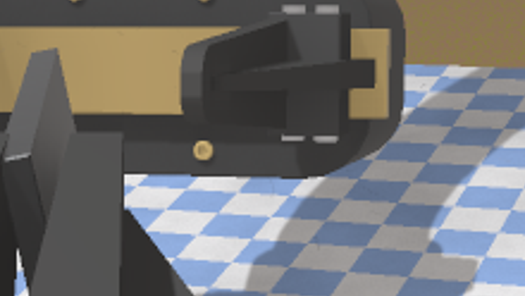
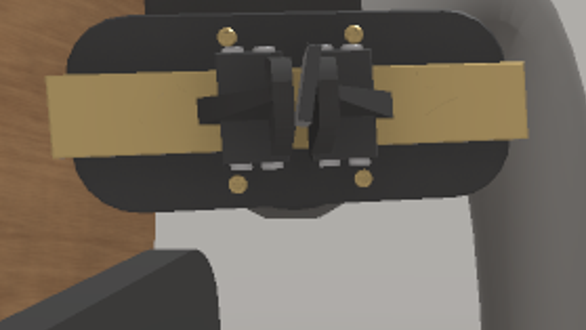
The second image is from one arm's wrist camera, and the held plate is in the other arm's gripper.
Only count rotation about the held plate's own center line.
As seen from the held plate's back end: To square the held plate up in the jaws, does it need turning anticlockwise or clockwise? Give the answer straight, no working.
clockwise

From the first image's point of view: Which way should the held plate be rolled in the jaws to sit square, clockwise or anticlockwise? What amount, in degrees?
clockwise, 11.6 degrees
